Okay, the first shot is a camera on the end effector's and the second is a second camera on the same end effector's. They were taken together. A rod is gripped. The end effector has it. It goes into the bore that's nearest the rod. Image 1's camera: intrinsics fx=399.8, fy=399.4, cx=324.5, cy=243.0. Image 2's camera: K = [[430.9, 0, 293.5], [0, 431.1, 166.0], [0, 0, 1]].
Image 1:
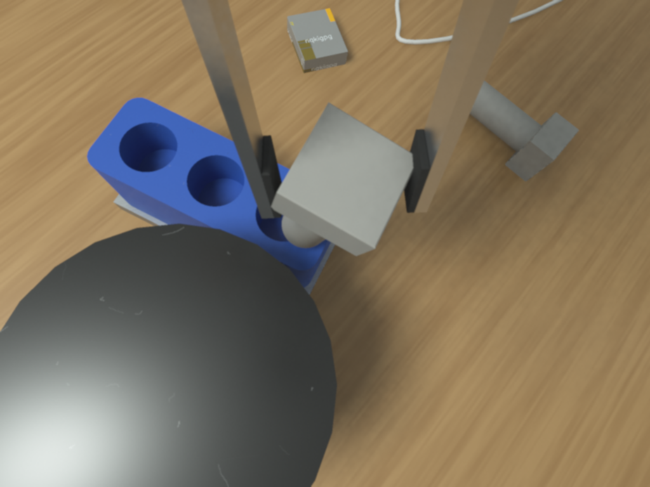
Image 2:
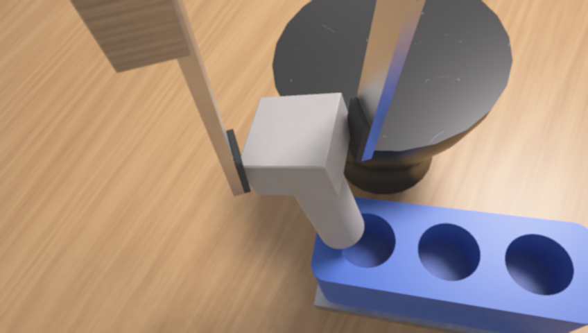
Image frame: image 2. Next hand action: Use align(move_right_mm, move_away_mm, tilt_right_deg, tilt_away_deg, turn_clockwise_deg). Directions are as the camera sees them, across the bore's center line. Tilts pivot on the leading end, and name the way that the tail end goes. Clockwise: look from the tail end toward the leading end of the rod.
align(10.6, -4.9, 9, -6, 0)
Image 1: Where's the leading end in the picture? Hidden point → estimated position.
(305,225)
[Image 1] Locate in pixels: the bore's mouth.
(284,214)
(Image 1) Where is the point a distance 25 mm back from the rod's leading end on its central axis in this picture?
(316,212)
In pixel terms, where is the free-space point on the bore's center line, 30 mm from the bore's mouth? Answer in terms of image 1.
(284,187)
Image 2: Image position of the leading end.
(341,227)
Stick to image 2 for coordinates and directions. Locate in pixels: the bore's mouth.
(366,239)
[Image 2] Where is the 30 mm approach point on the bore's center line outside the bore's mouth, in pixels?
(364,214)
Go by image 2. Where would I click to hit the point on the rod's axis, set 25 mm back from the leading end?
(327,200)
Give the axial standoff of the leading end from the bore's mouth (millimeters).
6.0
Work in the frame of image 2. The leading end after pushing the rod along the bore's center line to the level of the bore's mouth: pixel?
(342,232)
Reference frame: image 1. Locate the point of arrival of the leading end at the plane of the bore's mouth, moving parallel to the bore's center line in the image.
(304,229)
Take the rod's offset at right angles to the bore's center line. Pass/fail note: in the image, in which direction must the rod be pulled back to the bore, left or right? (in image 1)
Left
